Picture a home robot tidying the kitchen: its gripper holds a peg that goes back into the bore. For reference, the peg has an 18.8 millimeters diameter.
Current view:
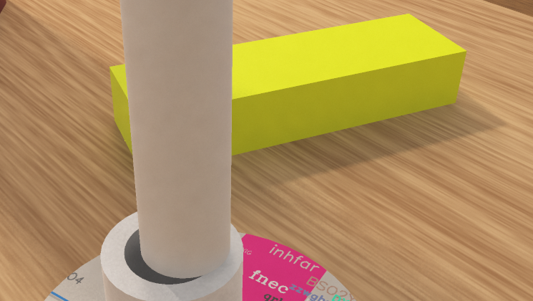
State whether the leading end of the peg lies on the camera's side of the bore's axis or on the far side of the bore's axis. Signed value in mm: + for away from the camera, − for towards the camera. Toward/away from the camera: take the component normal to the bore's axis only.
0.6
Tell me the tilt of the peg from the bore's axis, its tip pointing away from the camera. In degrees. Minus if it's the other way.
-0.3
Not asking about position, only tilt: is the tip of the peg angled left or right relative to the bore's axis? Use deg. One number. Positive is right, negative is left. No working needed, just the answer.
0.1
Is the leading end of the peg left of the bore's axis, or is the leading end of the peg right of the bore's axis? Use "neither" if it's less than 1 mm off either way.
right
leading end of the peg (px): [185, 245]
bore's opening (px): [172, 249]
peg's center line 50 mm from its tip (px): [177, 26]
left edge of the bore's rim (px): [124, 251]
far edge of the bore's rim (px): [171, 217]
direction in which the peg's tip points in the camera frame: [-0.01, 0.84, 0.54]
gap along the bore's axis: 0.2 mm
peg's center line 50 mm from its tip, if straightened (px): [178, 27]
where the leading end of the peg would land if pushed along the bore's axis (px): [185, 246]
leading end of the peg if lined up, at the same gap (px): [172, 248]
